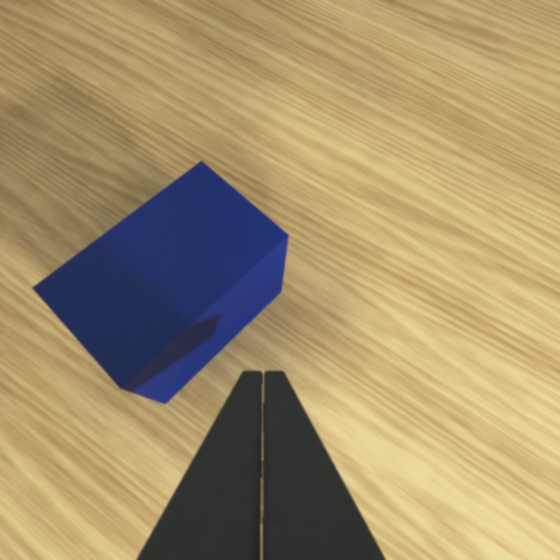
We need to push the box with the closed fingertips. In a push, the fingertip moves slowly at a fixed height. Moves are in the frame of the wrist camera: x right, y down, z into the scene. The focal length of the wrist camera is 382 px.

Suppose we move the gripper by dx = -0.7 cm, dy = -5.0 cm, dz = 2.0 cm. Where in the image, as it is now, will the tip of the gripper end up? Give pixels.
(244, 226)

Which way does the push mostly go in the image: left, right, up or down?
up

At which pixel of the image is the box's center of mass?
(182, 290)

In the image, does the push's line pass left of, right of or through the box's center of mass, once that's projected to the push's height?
Right of it

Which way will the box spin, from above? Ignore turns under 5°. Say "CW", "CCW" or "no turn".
CCW
